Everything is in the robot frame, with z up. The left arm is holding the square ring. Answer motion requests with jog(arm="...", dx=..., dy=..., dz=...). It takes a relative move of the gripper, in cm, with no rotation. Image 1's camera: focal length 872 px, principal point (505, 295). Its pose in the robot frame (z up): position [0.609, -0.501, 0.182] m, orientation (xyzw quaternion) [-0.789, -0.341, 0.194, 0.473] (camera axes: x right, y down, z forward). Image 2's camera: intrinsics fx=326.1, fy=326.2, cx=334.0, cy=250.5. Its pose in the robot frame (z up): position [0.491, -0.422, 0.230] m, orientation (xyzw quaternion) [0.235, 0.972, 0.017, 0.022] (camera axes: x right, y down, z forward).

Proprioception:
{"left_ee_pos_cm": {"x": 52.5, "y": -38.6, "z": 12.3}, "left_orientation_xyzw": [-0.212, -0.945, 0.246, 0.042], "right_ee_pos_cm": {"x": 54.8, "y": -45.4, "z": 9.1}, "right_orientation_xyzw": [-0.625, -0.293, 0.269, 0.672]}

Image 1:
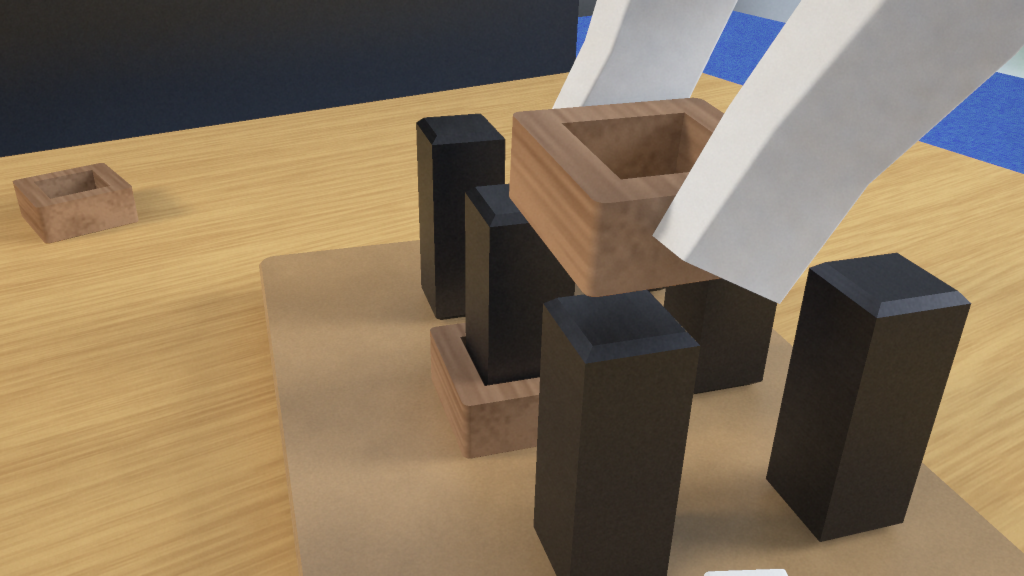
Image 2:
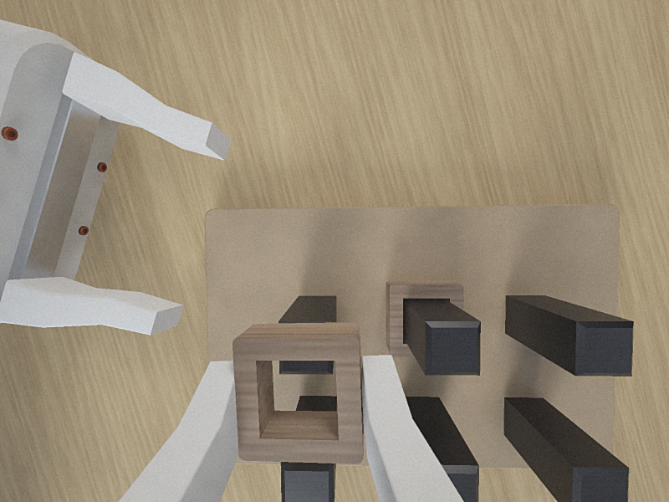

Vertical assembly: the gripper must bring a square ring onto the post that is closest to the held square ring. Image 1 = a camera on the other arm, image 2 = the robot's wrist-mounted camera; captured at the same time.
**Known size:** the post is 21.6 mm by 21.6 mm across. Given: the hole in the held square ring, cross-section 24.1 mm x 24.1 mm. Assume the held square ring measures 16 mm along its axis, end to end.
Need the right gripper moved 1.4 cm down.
jog(arm="right", dx=0.0, dy=0.0, dz=-1.4)
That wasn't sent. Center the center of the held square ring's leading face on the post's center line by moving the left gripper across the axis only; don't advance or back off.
jog(arm="left", dx=0.0, dy=-0.5, dz=0.0)
